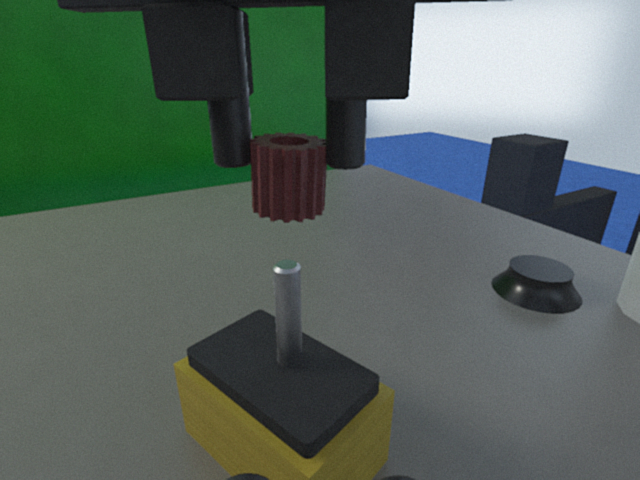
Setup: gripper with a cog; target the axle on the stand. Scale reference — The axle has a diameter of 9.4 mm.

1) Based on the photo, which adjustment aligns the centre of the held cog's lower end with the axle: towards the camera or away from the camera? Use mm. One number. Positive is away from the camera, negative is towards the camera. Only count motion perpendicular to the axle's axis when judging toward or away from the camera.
-5.5
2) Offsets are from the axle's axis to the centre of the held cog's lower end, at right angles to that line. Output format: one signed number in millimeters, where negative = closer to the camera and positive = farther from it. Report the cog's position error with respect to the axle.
5.5
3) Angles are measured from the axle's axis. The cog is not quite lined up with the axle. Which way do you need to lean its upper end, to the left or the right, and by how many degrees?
To the left, 2°
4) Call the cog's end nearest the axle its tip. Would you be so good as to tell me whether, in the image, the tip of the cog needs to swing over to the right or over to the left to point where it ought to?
It needs to swing 2° over to the right.
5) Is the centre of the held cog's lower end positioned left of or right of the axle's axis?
right
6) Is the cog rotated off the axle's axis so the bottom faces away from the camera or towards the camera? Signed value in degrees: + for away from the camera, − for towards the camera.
3
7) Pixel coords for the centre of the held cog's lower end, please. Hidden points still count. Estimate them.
(288, 208)
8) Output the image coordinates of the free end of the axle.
(286, 264)
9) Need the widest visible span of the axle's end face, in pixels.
21 px
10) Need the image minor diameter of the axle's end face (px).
10 px
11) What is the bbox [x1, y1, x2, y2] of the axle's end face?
[275, 259, 297, 269]
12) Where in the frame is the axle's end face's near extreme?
(286, 269)
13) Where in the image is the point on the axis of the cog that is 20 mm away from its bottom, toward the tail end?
(289, 148)
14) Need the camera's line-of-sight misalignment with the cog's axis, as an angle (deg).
68°
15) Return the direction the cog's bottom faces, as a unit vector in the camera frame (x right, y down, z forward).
[-0.05, 0.89, 0.46]
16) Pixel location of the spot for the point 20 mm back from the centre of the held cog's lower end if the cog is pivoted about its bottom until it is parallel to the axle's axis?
(286, 148)
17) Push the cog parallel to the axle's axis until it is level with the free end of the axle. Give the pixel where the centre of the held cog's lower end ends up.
(290, 257)
